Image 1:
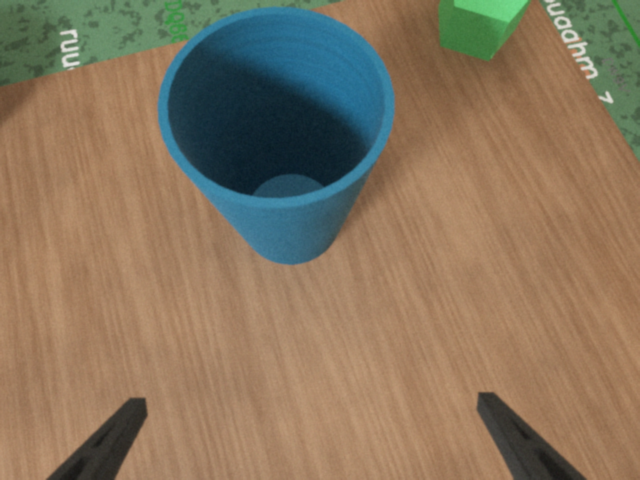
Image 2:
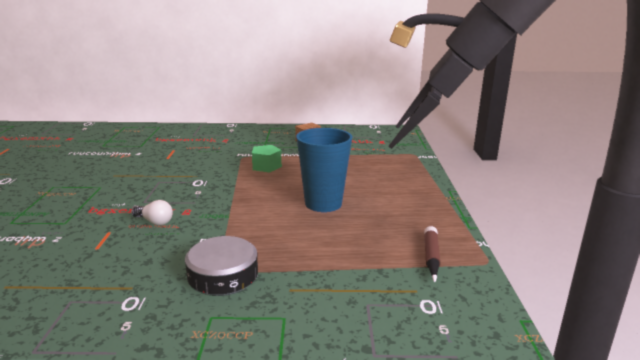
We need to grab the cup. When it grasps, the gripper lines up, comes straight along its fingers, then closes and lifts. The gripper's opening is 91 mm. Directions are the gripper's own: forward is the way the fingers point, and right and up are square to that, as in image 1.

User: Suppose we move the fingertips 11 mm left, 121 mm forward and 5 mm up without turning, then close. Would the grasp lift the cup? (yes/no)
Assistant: no

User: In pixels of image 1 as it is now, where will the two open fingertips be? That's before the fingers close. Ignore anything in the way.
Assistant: (203, 254) and (376, 252)

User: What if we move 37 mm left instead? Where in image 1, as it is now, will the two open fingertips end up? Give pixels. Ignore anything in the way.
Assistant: (10, 408) and (343, 403)

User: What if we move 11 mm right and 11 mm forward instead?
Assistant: (197, 383) and (501, 378)

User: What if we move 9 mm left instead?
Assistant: (112, 406) and (443, 401)

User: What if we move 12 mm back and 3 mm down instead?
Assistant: (132, 447) and (492, 441)

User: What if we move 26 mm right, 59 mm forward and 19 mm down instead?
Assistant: (265, 355) and (486, 352)

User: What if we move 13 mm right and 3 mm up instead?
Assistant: (194, 395) and (525, 390)

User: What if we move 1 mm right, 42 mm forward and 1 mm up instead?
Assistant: (188, 331) and (439, 327)

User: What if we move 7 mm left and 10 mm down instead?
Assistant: (125, 436) and (449, 431)
